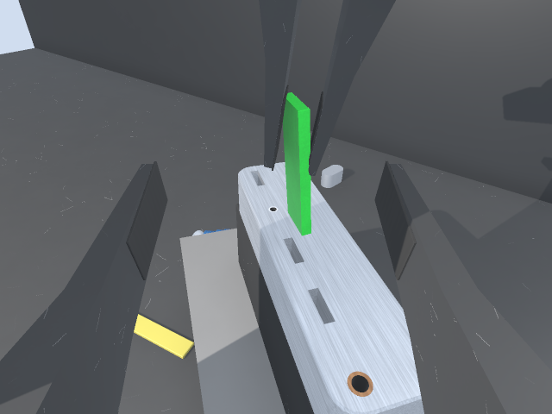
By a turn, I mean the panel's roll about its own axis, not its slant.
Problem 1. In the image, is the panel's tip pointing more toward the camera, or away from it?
Away
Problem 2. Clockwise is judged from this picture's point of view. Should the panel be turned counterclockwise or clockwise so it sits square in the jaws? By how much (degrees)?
Clockwise, 25.5 deg
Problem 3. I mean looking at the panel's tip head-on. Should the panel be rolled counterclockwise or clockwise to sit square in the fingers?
Counterclockwise
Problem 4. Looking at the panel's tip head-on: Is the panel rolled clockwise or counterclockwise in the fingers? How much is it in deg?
Clockwise, 25.5 deg
